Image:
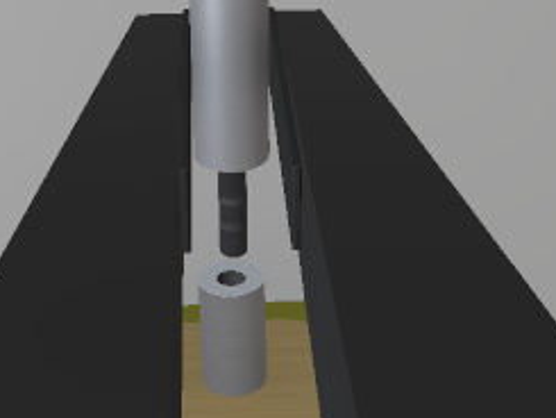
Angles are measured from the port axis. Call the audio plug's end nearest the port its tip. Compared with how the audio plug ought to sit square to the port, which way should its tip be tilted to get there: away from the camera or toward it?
Toward it
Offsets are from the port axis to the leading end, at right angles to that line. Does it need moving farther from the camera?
Yes.
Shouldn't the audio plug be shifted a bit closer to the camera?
No
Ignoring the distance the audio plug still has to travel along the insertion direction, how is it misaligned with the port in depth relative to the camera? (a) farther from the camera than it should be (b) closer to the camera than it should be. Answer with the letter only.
b
